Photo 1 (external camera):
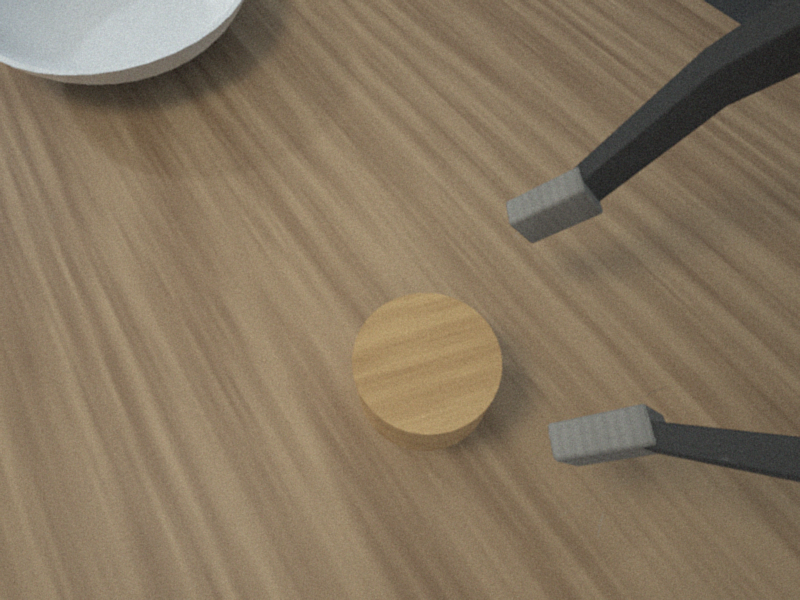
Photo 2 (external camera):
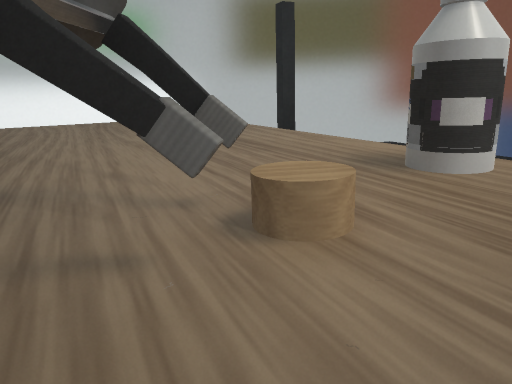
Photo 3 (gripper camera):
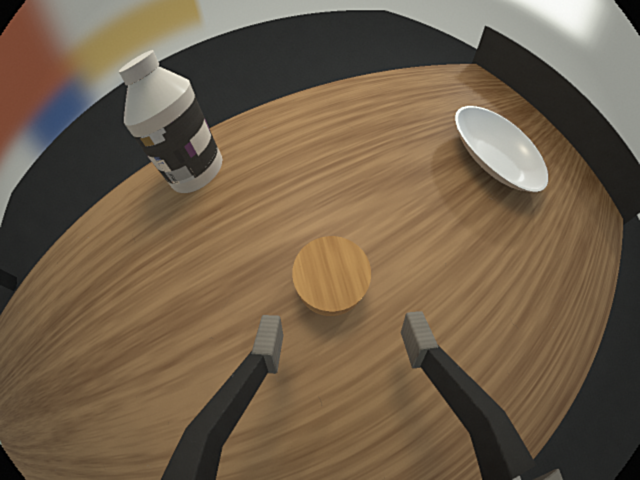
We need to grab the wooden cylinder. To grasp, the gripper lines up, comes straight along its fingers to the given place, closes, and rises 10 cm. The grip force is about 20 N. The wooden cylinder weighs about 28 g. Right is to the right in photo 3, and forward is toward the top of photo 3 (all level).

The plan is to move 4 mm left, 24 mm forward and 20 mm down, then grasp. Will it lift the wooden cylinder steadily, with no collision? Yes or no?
Yes

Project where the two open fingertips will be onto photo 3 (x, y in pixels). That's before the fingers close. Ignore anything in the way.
(282, 290) and (383, 289)

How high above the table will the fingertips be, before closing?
18 mm

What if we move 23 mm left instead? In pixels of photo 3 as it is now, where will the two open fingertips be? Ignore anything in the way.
(240, 323) and (361, 325)

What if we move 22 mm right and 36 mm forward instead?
(323, 262) and (430, 260)
